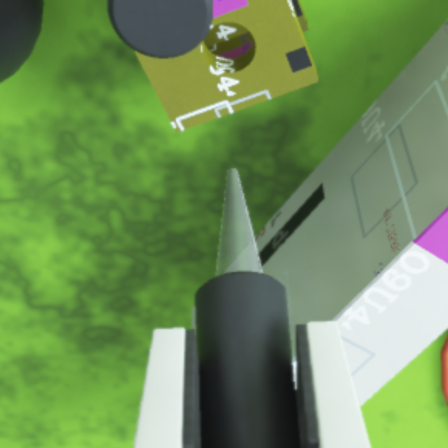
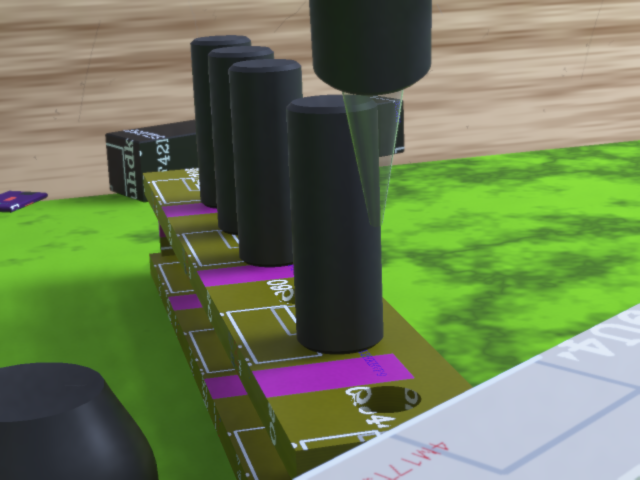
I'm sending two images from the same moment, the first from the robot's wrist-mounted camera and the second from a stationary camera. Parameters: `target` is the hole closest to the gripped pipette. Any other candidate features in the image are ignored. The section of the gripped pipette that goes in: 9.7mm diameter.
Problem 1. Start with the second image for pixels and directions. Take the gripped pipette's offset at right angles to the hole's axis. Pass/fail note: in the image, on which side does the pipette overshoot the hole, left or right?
Left
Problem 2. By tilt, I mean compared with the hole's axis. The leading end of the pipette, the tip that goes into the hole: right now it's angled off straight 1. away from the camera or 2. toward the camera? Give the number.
1
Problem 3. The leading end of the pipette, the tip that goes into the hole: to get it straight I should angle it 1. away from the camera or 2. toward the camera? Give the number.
2
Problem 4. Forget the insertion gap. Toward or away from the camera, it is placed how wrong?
Too much toward the camera
